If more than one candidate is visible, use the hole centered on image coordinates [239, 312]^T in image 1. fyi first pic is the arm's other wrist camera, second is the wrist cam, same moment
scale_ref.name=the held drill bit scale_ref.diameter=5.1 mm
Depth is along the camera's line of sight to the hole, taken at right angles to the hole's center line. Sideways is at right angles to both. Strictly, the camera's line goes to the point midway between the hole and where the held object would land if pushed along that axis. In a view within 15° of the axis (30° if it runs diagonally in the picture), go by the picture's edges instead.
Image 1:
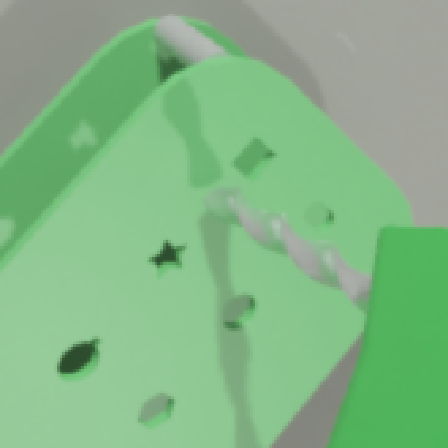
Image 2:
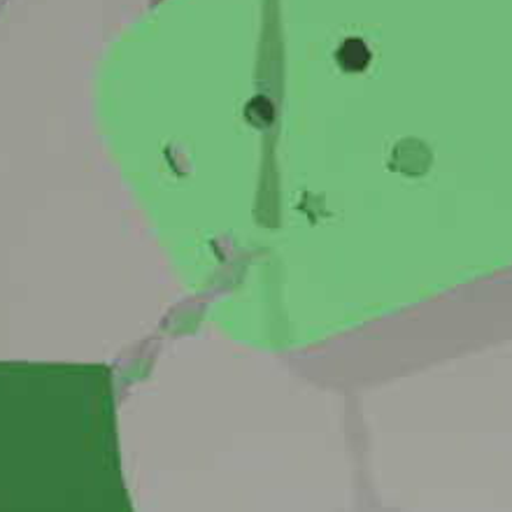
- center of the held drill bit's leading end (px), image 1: [218, 196]
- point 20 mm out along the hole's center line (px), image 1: [307, 381]
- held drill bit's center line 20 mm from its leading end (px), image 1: [287, 239]
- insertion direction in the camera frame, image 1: [-0.60, -0.29, 0.75]
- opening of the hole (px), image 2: [258, 111]
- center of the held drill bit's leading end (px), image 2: [259, 250]
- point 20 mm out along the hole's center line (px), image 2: [192, 143]
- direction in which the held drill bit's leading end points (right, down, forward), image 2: [0.62, -0.39, 0.68]
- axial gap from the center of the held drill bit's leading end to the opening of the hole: 2.3 mm
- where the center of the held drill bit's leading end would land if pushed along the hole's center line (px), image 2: [266, 245]
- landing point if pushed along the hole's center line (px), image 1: [210, 189]
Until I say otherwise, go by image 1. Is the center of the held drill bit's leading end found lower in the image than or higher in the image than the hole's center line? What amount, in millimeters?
9.5 mm higher
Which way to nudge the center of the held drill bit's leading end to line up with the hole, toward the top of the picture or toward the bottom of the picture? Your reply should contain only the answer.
down
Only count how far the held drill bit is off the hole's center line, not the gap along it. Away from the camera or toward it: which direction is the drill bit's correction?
Away from the camera.
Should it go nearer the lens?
No
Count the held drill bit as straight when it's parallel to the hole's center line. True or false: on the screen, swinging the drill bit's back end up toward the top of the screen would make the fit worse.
True
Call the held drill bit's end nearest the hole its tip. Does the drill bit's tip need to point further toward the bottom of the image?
No
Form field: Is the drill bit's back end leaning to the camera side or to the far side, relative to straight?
The back end leans 7° to the camera side.
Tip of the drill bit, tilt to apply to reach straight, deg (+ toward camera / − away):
7°
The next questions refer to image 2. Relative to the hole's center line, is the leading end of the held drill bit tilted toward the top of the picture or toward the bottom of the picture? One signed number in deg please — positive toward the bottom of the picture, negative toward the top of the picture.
-6
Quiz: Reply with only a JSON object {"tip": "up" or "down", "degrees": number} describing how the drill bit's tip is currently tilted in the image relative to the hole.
{"tip": "up", "degrees": 6}
